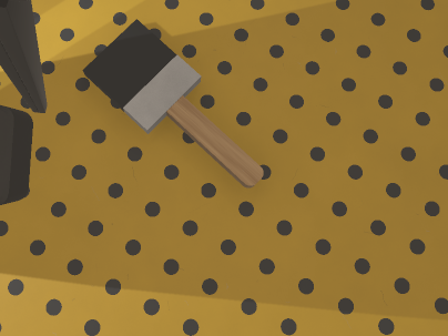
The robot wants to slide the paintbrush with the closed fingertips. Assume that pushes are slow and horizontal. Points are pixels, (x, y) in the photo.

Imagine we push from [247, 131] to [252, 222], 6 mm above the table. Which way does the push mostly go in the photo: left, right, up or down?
down

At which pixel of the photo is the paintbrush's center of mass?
[166, 97]

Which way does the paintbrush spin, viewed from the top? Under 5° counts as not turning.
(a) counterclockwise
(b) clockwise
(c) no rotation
b
